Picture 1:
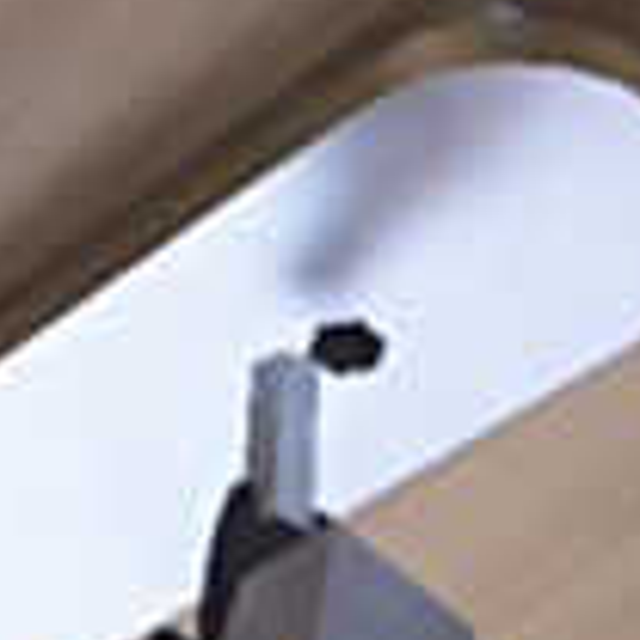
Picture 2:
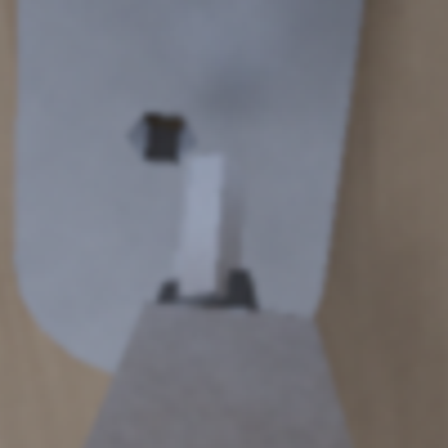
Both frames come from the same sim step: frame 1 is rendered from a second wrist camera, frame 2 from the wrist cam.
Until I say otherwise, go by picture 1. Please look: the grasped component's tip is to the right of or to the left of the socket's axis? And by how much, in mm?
Left, 4 mm
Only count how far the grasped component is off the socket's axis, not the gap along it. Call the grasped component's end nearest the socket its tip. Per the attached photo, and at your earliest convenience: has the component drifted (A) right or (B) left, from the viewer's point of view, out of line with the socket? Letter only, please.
B
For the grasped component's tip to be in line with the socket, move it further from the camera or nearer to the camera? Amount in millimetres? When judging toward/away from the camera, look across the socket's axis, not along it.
Further, 2 mm
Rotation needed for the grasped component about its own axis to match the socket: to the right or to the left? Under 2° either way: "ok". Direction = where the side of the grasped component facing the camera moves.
Right
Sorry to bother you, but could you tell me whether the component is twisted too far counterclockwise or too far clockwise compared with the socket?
Counterclockwise
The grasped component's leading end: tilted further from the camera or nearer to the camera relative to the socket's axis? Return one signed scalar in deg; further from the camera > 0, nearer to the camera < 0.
3
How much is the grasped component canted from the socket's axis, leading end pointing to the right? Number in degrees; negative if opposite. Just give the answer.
0
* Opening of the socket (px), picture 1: [347, 348]
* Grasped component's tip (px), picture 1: [284, 375]
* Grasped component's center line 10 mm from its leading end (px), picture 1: [278, 489]
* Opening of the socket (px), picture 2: [161, 138]
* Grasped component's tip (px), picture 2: [214, 175]
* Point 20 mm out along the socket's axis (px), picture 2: [135, 318]
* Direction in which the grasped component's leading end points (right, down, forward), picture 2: [0.10, -0.70, 0.70]
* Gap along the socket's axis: 5 mm
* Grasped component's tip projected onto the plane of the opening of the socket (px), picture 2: [219, 133]
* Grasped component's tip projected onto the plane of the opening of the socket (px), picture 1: [288, 318]
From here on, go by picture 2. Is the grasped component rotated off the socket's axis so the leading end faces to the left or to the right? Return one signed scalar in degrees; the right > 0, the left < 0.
-2
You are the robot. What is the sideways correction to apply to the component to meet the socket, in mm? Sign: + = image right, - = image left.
-4 mm
